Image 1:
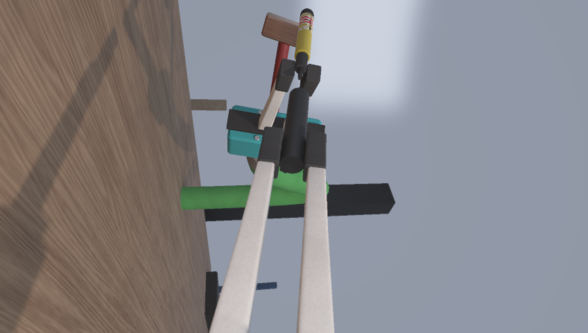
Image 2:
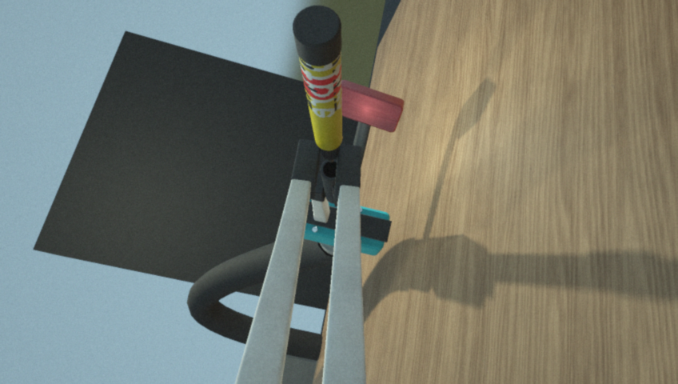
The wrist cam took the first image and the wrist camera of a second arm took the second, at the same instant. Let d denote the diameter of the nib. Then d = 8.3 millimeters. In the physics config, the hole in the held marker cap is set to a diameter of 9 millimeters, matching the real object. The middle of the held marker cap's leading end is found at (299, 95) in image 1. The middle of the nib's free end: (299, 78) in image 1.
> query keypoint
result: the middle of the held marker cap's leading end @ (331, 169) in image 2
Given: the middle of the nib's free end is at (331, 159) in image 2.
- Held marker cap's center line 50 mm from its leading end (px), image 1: (292, 155)
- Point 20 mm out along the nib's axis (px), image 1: (297, 96)
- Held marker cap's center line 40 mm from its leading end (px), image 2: (333, 188)
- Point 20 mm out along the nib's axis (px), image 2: (332, 172)
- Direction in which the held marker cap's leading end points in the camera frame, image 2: [-0.01, -0.24, -0.97]
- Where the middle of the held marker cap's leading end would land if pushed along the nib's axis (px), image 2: (330, 155)
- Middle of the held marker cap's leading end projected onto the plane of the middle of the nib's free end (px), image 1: (301, 75)
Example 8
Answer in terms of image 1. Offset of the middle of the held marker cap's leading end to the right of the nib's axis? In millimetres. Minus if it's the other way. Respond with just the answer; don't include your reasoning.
+1.0
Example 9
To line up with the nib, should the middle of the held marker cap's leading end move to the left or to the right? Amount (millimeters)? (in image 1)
Left, 1.0 mm
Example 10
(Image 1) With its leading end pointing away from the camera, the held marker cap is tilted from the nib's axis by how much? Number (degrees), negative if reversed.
0
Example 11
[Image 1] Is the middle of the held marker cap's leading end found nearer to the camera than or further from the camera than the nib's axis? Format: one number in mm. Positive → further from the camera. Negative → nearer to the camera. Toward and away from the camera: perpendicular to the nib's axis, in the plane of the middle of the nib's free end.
-2.1
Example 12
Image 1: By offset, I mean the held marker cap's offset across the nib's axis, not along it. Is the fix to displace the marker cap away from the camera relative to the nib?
Yes
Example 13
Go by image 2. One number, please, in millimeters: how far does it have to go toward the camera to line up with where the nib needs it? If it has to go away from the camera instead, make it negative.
+2.3 mm
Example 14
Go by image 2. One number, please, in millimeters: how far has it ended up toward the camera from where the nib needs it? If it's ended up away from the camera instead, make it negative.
-2.3 mm
